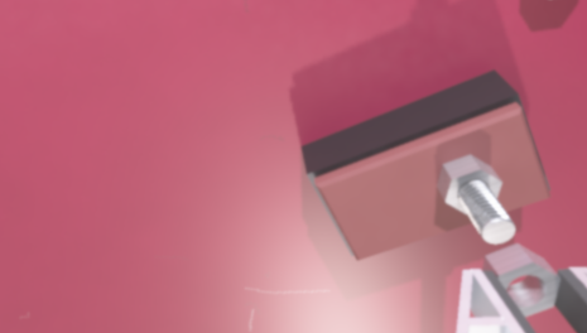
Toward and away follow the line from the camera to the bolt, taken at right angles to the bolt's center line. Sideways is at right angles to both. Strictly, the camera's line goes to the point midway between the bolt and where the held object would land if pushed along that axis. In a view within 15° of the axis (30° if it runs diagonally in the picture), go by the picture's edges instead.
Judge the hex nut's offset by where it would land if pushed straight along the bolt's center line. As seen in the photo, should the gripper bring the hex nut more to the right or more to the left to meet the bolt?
It should bring it more to the right.
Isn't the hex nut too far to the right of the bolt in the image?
No
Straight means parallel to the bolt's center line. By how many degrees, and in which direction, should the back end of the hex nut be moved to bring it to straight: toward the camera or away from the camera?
6.9°, away from the camera
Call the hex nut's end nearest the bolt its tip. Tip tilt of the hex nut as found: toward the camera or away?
As found, the tip is tilted 6.9° away from the camera.
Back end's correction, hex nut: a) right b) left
b
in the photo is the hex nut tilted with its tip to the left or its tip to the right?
left
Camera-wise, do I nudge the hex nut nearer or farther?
nearer
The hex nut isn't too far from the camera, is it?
Yes, it is.
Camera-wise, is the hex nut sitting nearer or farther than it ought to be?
farther
